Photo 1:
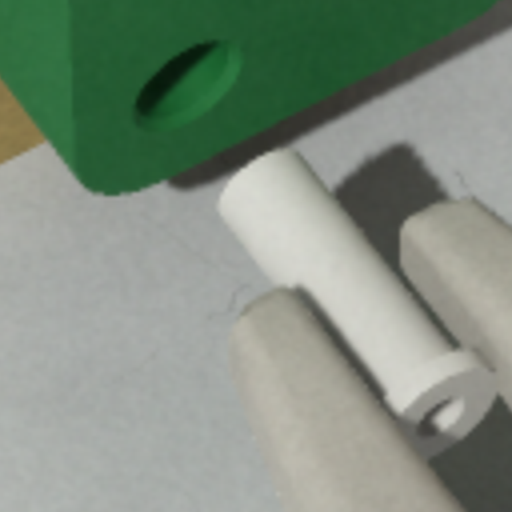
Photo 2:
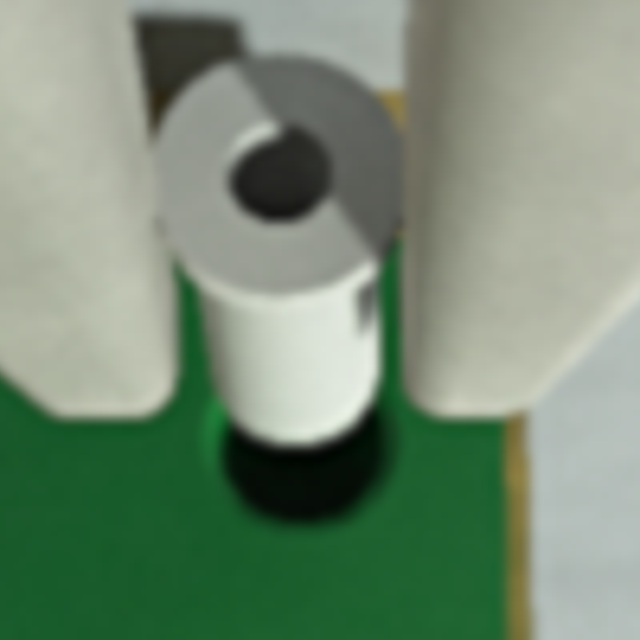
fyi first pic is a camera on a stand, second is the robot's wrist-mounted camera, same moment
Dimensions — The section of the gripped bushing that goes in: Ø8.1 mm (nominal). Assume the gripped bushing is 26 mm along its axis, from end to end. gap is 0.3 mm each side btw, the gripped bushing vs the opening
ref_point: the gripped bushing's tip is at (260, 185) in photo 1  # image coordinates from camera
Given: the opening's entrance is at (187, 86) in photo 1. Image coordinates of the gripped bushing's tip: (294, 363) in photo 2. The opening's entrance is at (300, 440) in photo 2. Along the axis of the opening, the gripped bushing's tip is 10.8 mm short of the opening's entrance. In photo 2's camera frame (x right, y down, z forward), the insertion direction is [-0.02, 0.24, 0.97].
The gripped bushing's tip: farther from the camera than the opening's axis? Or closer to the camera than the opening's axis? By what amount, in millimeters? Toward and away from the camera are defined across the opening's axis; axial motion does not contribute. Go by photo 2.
farther, 0.7 mm
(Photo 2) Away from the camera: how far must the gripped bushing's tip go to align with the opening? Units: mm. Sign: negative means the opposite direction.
-0.7
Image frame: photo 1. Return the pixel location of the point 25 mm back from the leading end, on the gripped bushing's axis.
(434, 408)
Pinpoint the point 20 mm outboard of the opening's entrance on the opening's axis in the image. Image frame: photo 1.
(323, 261)
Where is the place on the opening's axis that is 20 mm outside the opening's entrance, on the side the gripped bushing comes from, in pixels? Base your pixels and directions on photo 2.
(291, 317)
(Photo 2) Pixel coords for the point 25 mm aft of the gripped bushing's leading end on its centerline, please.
(280, 181)
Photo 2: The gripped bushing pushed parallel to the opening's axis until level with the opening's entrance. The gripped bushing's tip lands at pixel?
(299, 427)
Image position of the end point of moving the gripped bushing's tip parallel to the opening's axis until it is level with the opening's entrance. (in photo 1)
(188, 91)
